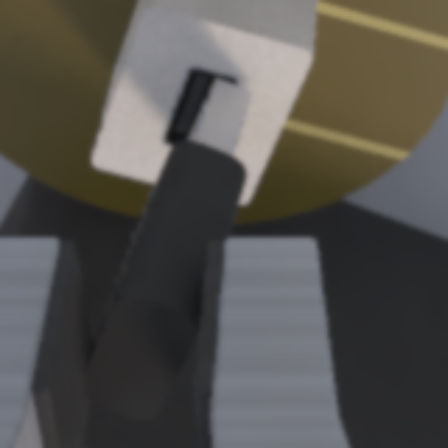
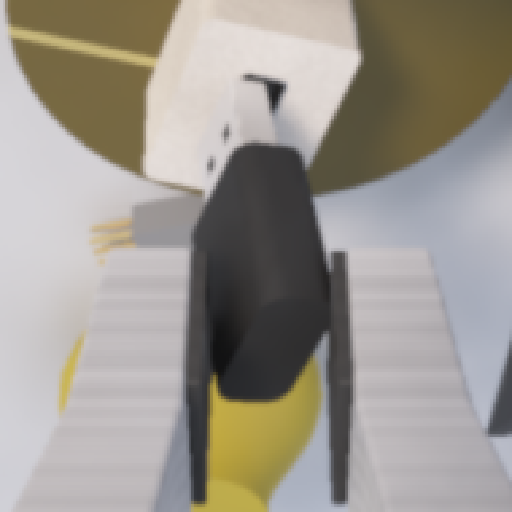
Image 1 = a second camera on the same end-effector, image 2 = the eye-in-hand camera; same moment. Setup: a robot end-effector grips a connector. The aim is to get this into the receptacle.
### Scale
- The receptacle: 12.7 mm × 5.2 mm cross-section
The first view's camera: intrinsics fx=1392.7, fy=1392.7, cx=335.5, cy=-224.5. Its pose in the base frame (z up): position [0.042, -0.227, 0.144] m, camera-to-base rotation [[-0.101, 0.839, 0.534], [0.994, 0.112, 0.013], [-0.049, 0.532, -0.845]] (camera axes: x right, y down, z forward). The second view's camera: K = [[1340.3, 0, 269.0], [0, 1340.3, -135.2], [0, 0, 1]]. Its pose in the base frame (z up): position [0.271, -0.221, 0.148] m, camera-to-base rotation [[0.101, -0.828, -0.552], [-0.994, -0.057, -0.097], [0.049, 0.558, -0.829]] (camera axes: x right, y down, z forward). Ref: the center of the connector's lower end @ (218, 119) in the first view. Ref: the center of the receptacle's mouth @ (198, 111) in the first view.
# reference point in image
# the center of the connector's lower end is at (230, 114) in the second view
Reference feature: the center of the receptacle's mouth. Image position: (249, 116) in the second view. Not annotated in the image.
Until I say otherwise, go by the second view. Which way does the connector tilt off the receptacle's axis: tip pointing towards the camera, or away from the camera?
towards
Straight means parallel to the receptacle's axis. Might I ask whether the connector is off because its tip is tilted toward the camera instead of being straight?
Yes
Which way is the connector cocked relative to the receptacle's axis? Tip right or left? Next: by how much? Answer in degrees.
7° left
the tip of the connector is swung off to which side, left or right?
left
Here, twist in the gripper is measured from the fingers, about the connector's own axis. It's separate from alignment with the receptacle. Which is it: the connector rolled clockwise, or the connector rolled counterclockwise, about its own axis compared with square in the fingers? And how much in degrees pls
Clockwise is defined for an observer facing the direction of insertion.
20° clockwise
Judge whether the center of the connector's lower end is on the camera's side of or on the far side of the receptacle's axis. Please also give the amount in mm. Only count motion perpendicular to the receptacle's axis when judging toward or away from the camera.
0.8 mm to the camera's side
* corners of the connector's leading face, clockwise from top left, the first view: (216, 76), (254, 91), (221, 161), (184, 147)
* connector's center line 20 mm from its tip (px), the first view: (171, 259)
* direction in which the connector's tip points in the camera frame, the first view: [0.16, -0.49, 0.86]
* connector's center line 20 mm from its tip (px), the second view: (256, 253)
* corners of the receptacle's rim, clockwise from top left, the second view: (245, 73), (287, 82), (253, 157), (212, 149)
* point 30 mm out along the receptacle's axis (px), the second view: (260, 331)
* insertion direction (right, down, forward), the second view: [-0.05, -0.56, 0.83]
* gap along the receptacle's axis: 0.4 mm
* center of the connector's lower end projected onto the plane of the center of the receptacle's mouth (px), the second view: (229, 112)
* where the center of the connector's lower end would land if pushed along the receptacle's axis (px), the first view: (219, 117)
